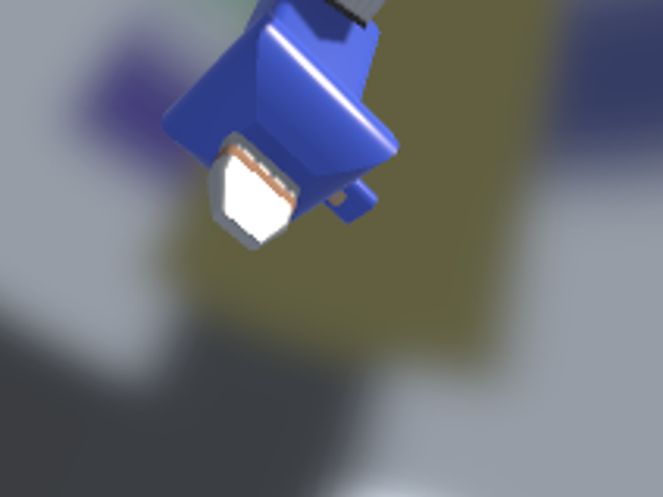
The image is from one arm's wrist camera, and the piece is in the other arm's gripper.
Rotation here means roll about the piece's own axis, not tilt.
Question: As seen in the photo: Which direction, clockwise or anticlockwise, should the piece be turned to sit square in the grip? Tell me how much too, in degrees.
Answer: 12° anticlockwise
